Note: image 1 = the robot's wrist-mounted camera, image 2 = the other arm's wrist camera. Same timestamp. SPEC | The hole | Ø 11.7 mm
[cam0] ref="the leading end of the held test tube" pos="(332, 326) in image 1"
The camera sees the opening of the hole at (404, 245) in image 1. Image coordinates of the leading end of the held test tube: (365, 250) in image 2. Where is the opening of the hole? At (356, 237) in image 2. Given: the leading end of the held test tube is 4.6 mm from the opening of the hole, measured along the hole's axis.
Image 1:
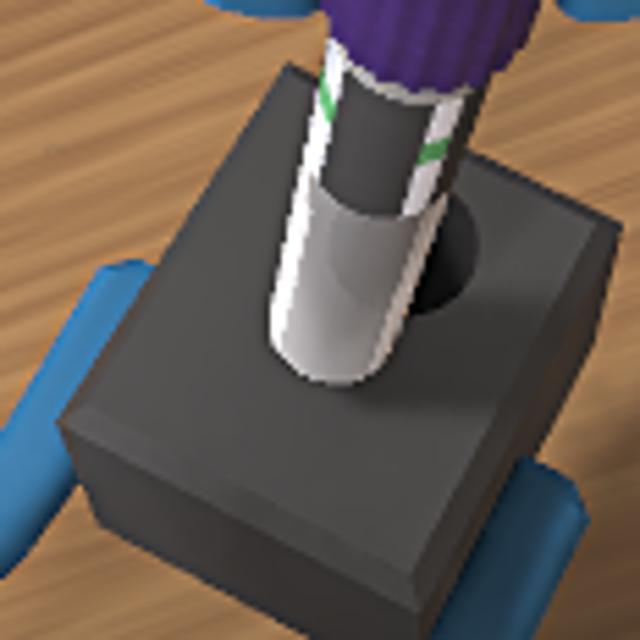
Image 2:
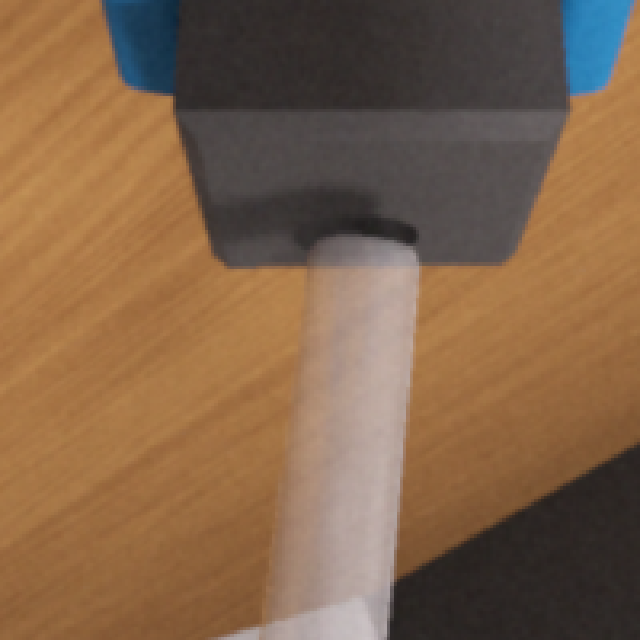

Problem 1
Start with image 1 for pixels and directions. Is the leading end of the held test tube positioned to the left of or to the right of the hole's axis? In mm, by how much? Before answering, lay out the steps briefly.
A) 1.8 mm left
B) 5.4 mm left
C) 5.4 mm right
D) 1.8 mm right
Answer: Tip at (332, 326), hole at (404, 245)
Gap along the axis ≈ 4.6 mm
Pushed straight in, it lands at (334, 348)
Its miss has a component of 71.2 px to the left
Scale that way ≈ 13.21 px/mm
Offset = 71.2 / 13.21 = 5.4 mm
So: B
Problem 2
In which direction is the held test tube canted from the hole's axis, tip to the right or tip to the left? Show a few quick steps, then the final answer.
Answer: Tip at (332, 326)
30 mm back along its center line: (383, 151)
If it were straight, that would be at (323, 150)
The difference has a component of 60.1 px to the right
At about 16.45 px/mm, that's 60.1 / 16.45 = 3.7 mm
Its back end leans asin(3.7 / 30) = 7° that way, so its tip points to the left
So: left
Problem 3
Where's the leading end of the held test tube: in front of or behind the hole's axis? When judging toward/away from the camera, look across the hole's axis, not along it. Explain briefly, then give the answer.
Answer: Image 1: tip at (332, 326), hole at (404, 245)
Image 2: tip at (365, 250), hole at (356, 237)
Let g be the gap along the axis, d the offset away from image 1's camera, and s the offset to the right in image 1
s ≈ -5.4 mm
In image 1 it looks -6.0 mm out along the axis: 0.39 g + 0.92 d + 0.04 s = -6.0
In image 2 it looks 1.1 mm out along the axis: 0.94 g + 0.29 d + 0.16 s = 1.1
Solving: g = 4.6 mm, d = -8.3 mm
So: in front
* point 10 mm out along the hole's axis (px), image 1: (405, 191)
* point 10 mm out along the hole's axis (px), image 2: (356, 344)
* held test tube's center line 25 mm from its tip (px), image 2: (330, 569)
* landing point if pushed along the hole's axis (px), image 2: (365, 199)
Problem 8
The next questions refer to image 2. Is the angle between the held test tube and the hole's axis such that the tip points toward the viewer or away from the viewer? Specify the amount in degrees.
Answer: toward, 3 deg
